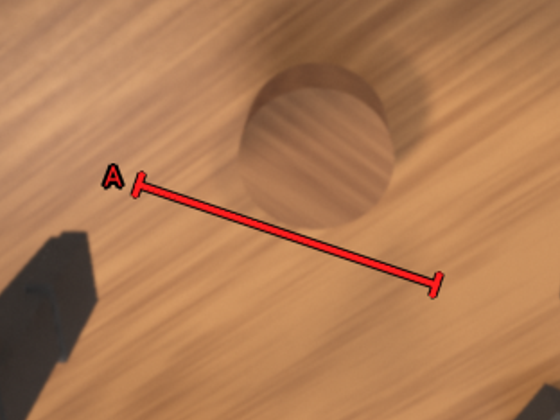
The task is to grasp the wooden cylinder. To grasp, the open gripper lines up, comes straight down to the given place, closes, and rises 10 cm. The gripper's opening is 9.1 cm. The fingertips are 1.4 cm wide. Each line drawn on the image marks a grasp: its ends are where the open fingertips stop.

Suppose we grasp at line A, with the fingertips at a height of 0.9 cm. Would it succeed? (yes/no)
no
